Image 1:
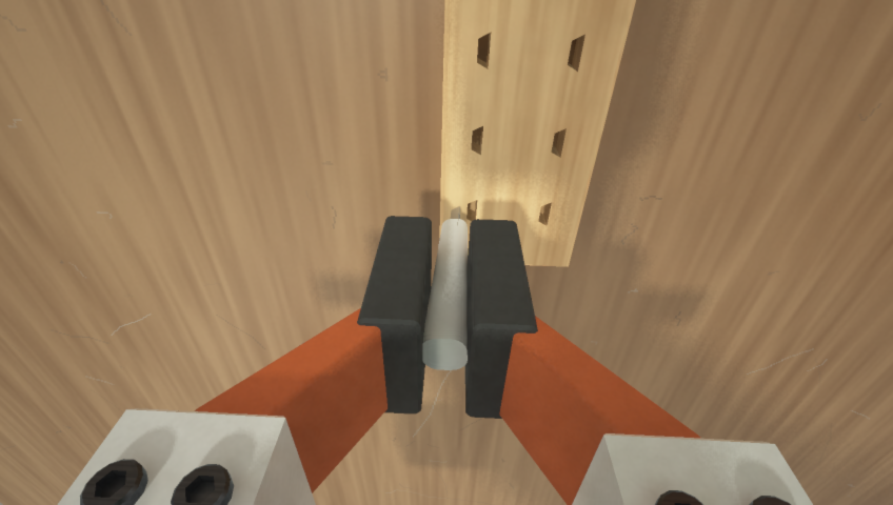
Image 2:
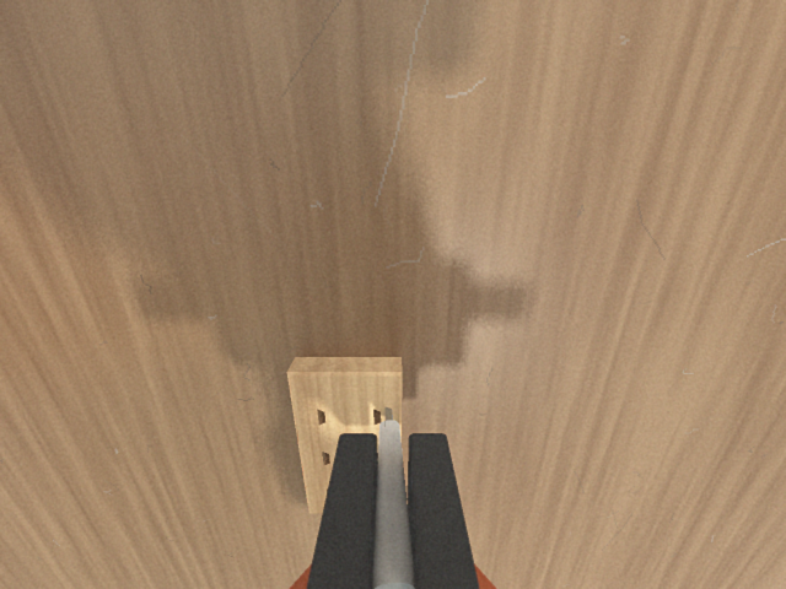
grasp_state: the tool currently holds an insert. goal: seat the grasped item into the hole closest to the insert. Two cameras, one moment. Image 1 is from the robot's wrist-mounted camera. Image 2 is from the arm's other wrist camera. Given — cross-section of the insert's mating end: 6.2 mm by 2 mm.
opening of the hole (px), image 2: [377, 417]
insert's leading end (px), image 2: [389, 413]
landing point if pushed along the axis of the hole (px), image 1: [455, 216]

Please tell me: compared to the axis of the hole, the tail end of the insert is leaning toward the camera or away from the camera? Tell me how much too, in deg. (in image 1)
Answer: away, 1°
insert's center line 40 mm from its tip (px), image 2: [393, 580]

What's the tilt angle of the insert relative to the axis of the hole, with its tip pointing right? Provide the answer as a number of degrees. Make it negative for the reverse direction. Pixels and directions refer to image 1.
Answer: 2

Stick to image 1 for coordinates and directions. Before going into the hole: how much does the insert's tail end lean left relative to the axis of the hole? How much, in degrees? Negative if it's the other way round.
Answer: 2
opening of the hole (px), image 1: [471, 211]
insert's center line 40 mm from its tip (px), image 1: [445, 344]

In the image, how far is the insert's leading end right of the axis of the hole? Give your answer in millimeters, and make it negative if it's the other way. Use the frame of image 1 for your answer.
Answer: -3.8

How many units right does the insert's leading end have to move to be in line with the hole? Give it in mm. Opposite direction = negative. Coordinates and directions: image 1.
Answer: 3.8
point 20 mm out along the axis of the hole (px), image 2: [373, 479]
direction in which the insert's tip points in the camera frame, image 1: [0.08, -0.60, 0.80]

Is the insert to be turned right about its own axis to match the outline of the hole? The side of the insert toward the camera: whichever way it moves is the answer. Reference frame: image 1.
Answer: yes

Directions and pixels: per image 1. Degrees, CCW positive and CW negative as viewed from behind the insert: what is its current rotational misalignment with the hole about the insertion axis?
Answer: 6°
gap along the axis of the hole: 0.2 mm
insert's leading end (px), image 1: [455, 216]
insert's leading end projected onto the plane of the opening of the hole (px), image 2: [389, 413]

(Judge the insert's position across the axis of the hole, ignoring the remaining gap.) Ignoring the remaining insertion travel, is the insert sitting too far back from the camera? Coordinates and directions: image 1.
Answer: Yes.

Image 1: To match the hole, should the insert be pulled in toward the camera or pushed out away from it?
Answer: Pulled in

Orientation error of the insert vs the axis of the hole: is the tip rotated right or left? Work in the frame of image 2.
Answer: left

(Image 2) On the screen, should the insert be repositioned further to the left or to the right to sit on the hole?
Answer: It should be repositioned further to the left.

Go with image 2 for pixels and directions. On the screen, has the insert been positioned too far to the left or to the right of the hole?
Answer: It has been positioned too far to the right.
